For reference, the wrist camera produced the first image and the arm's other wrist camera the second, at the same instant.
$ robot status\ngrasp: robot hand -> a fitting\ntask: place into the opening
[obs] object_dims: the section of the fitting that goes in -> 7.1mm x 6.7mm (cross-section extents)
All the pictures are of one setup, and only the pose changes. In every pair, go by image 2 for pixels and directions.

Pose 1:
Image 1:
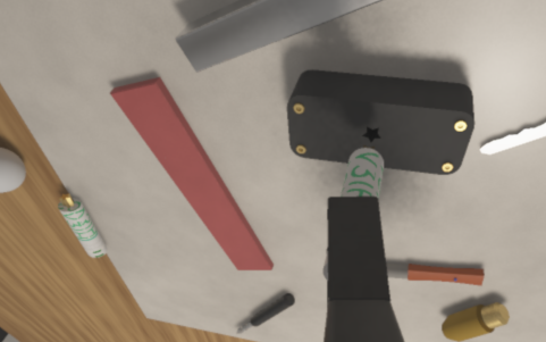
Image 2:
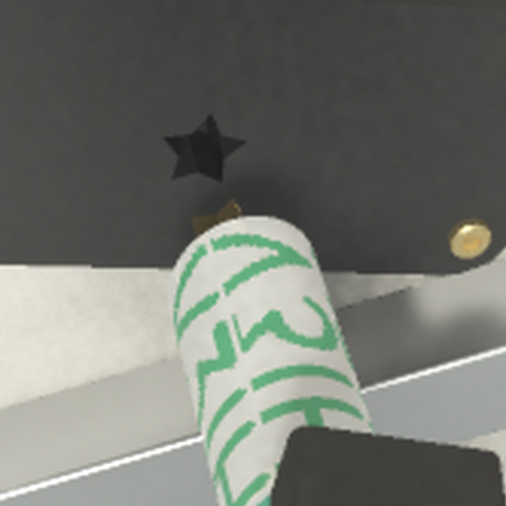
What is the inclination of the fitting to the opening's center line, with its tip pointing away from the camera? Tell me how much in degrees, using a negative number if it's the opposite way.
0
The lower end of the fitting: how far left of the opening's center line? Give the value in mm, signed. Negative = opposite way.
0.0
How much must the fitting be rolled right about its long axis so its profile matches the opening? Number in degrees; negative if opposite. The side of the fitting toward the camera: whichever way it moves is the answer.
0
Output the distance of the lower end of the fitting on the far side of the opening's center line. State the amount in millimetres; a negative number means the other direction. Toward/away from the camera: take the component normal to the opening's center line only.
0.0
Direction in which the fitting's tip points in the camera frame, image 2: [-0.18, -0.79, 0.59]

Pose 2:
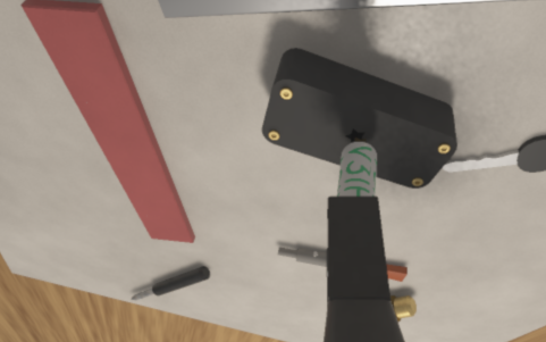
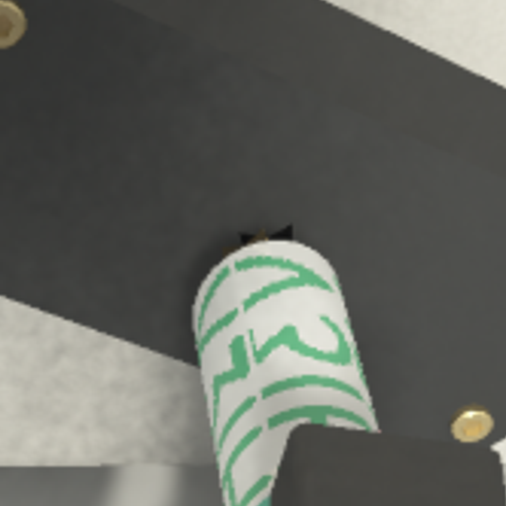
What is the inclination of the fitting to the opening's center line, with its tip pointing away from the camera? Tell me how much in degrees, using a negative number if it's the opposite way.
0
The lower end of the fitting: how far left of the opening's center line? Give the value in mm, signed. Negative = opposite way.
1.3
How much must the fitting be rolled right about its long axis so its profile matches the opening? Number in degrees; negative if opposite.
19
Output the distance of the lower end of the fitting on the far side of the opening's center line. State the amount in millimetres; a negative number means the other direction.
-1.9
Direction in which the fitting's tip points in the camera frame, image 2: [-0.11, -0.75, 0.66]

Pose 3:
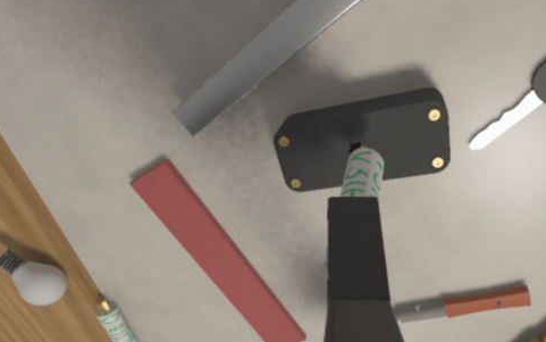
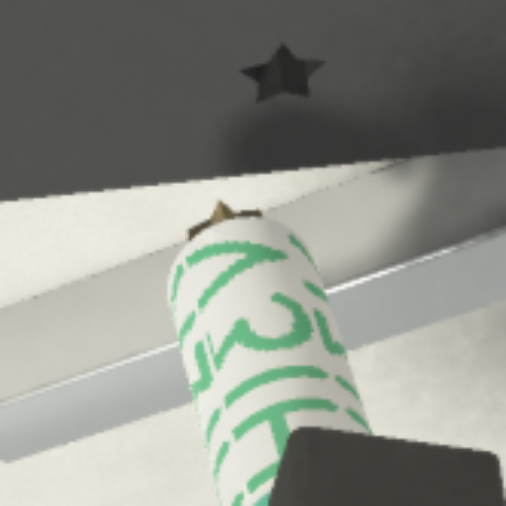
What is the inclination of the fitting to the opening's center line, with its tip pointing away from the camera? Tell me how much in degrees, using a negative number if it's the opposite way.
14
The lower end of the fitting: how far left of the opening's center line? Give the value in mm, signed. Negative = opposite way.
7.1
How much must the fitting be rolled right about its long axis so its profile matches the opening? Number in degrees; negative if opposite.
6
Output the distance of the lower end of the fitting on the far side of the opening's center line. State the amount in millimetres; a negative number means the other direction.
3.0
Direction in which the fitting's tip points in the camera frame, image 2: [-0.18, -0.79, 0.59]

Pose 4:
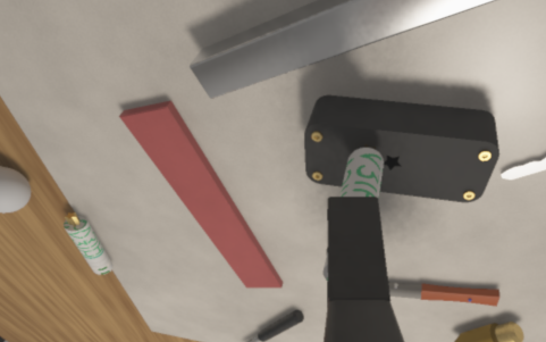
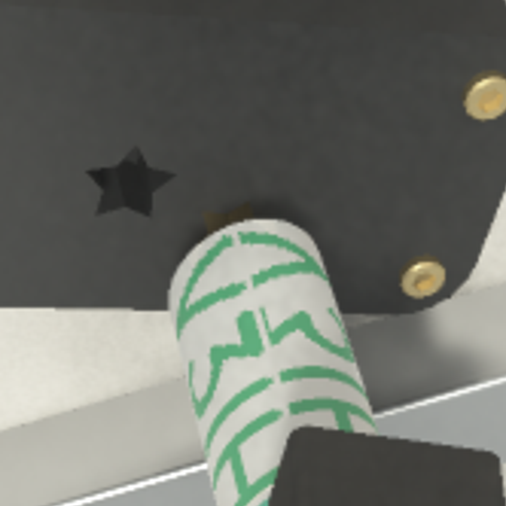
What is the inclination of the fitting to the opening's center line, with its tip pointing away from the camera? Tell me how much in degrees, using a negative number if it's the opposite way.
0
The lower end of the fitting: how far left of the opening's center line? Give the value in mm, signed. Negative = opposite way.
-7.7
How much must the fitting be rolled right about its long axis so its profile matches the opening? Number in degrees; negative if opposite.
-18
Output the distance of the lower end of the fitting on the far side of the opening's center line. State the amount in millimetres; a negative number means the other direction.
8.1
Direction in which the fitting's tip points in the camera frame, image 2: [-0.17, -0.79, 0.59]
